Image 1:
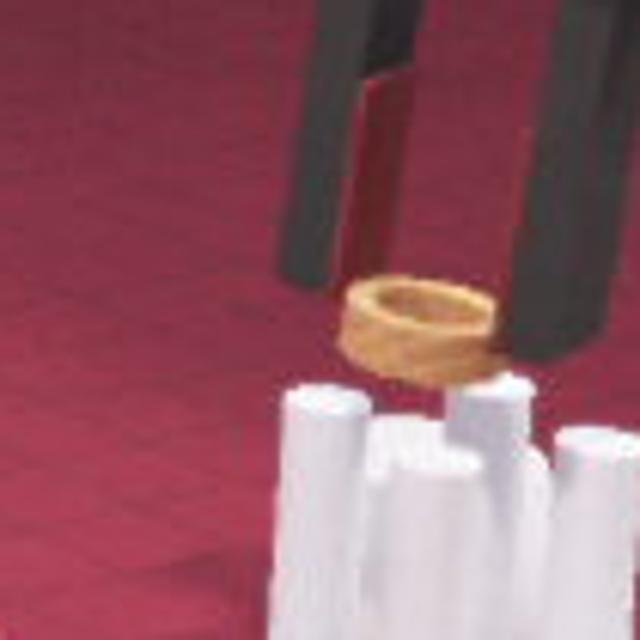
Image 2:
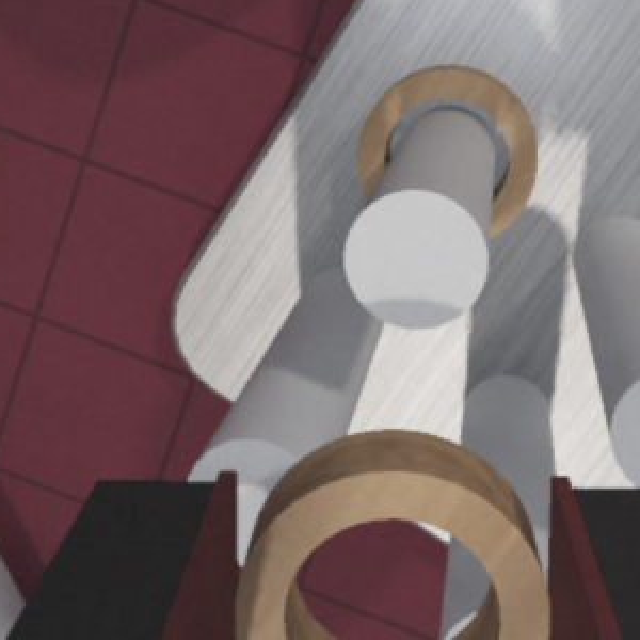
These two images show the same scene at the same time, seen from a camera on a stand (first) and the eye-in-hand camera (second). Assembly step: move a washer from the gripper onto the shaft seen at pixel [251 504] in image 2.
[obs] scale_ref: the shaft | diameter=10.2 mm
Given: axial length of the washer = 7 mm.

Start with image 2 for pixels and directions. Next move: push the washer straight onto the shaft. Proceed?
Not yet. Tilt the washer's back end 5 degrees left, pivoting on its leading end. Move the washer 11 mm left and 3 mm farther from the camera. Then push it straight on.
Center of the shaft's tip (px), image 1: [328, 400]
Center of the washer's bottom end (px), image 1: [421, 359]
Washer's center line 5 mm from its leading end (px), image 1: [428, 319]
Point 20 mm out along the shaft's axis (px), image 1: [339, 238]
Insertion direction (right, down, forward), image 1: [-0.03, 0.98, 0.18]
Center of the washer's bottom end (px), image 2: [392, 564]
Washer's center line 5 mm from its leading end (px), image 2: [392, 606]
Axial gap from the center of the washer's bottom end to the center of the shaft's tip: 7 mm
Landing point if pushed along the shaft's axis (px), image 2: [403, 511]
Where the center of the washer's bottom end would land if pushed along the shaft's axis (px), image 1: [417, 419]
